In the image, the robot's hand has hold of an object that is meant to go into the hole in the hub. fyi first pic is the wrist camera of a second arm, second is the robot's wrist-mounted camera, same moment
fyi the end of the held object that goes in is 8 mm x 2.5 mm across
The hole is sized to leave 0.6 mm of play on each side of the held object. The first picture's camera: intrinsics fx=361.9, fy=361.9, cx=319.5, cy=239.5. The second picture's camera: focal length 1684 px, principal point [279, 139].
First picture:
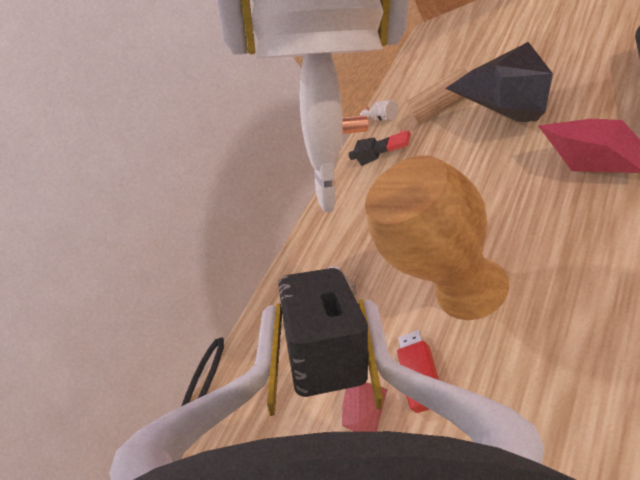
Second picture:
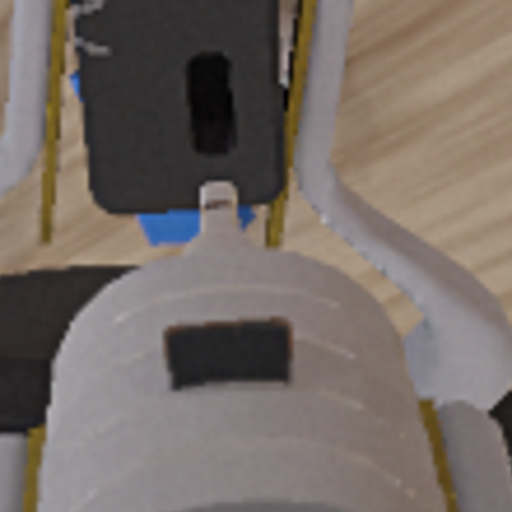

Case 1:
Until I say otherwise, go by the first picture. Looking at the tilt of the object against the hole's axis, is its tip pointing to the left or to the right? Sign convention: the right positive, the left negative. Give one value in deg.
0

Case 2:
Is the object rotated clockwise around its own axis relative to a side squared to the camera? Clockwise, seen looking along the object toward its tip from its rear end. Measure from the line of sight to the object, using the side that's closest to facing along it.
No
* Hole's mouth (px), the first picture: [331, 303]
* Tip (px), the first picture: [325, 206]
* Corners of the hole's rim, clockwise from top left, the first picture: [319, 293], [334, 290], [344, 314], [327, 317]
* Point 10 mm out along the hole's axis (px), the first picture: [329, 264]
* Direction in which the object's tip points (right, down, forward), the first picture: [0.06, 0.89, 0.44]
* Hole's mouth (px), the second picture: [211, 105]
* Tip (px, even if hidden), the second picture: [219, 222]
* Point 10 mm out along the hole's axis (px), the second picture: [214, 150]
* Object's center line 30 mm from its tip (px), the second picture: [235, 453]
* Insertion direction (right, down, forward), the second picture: [-0.06, -0.37, 0.93]
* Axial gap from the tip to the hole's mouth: 23.2 mm
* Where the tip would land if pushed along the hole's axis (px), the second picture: [211, 105]
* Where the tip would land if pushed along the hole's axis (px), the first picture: [331, 303]
